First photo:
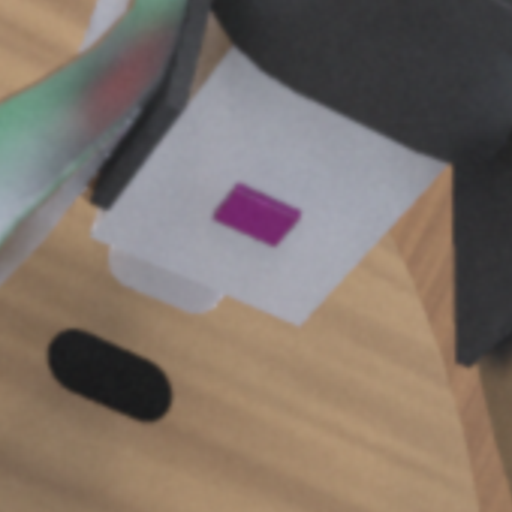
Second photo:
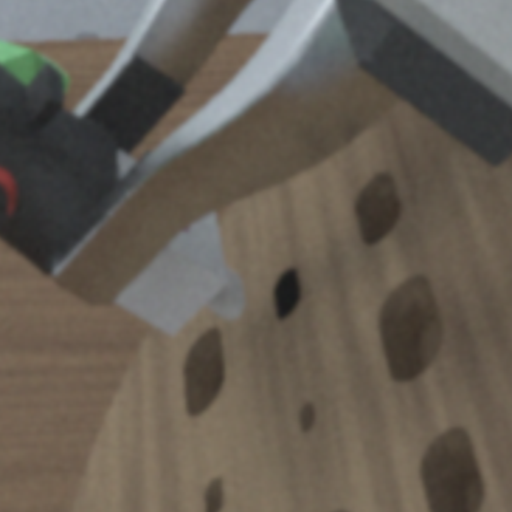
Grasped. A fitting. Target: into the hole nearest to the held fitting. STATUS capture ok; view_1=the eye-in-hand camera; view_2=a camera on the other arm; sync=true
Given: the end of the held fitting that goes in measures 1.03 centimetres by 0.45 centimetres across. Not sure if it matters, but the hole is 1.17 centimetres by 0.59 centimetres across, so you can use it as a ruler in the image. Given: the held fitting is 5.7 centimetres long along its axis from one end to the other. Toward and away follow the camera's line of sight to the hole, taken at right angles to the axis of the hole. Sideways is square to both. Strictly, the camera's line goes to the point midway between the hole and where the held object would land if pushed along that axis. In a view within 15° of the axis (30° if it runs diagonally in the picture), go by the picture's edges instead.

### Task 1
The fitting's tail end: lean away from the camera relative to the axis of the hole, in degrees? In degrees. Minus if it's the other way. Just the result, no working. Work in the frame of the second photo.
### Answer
-3

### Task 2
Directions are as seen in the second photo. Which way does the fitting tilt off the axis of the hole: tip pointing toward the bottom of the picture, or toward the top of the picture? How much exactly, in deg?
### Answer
2° up

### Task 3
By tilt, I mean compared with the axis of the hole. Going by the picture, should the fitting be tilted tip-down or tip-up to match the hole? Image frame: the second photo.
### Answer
tip-down

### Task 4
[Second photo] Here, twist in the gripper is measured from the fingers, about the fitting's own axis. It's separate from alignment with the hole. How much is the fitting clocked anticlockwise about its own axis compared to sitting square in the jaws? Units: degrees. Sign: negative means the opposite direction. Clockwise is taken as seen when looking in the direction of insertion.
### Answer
0

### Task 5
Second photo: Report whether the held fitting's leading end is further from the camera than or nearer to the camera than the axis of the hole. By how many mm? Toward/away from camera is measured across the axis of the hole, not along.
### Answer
2.5 mm further

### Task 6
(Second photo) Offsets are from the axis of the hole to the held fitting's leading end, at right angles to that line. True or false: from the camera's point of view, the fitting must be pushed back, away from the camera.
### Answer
False
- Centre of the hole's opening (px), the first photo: (111, 375)
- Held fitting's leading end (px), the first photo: (161, 278)
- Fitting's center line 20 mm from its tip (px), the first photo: (281, 131)
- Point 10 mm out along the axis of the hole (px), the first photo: (175, 311)
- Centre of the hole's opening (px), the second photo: (286, 292)
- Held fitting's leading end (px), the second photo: (234, 297)
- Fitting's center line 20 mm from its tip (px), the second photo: (137, 238)
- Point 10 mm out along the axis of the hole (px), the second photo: (240, 260)
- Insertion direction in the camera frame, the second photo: [0.78, 0.49, 0.38]
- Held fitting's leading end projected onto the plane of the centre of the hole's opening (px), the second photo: (262, 316)
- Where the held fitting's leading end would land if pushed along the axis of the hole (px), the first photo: (125, 316)
